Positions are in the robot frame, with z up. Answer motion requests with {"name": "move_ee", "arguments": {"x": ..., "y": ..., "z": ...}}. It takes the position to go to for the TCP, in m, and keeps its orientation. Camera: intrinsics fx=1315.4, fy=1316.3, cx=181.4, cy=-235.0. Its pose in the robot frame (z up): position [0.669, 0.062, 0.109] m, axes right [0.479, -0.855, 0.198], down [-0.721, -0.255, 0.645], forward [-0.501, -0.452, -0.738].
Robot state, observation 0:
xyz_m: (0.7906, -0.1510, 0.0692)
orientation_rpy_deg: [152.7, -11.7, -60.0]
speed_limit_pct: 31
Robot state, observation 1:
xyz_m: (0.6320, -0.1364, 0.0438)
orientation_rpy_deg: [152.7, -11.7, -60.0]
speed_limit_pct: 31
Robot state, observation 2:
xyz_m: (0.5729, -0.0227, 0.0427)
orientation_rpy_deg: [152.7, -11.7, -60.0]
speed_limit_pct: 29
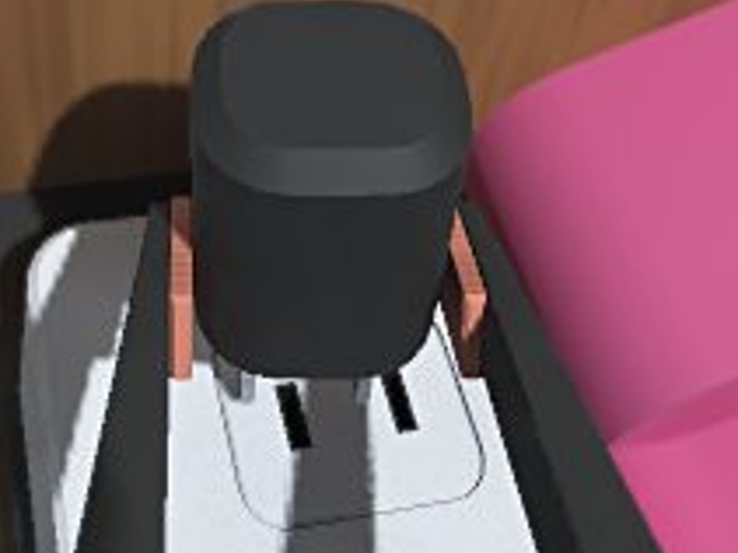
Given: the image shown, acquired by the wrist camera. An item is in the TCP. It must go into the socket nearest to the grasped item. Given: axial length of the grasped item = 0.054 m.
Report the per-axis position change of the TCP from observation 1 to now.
(-0.0591, 0.1137, -0.0011)
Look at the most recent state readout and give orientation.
[152.7, -11.7, -60.0]
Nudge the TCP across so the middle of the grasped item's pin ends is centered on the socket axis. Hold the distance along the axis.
{"name": "move_ee", "arguments": {"x": 0.5749, "y": -0.0276, "z": 0.0449}}
